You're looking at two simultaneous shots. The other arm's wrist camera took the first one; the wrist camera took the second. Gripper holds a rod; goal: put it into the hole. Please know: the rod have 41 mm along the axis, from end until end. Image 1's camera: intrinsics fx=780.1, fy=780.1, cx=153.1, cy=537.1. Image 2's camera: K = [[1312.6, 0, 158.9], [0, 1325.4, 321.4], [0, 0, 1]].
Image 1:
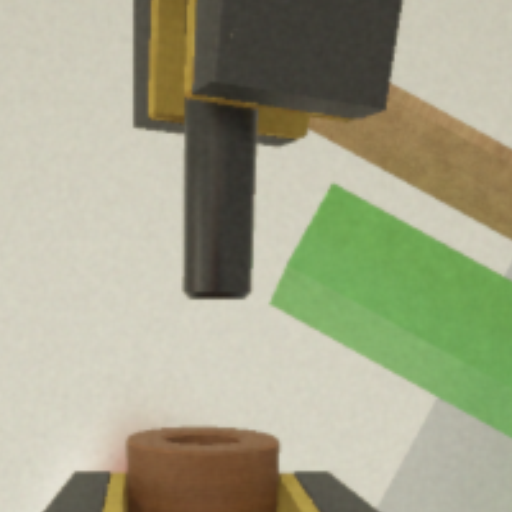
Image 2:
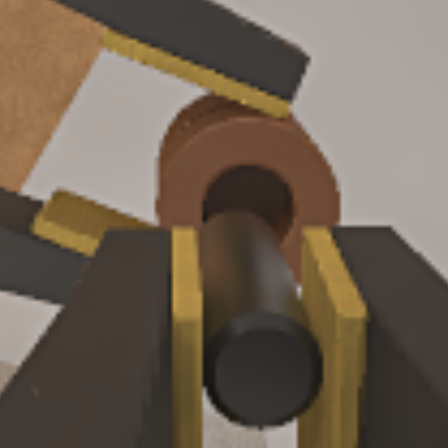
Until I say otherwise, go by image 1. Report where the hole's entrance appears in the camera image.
(202, 437)
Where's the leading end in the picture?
(216, 299)
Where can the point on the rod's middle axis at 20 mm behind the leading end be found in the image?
(220, 135)
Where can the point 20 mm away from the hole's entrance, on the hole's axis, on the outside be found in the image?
(205, 292)
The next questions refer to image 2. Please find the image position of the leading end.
(235, 252)
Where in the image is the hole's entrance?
(248, 212)
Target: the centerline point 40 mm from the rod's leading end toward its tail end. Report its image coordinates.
(262, 369)
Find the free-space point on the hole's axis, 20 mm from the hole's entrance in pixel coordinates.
(260, 249)
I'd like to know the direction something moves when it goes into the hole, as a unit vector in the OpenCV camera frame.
[0.01, -0.27, 0.96]
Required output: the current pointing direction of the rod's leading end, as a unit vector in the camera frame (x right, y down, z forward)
[0.01, -0.27, 0.96]
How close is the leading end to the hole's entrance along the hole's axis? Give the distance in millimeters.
19.0 mm
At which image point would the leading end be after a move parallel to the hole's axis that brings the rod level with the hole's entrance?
(227, 216)
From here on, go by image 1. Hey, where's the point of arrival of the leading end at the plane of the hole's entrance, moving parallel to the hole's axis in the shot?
(213, 440)
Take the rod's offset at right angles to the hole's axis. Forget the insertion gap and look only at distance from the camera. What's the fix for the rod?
Move it away from the camera.
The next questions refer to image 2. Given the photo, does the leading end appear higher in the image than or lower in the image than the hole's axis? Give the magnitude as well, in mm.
Lower, 0.6 mm
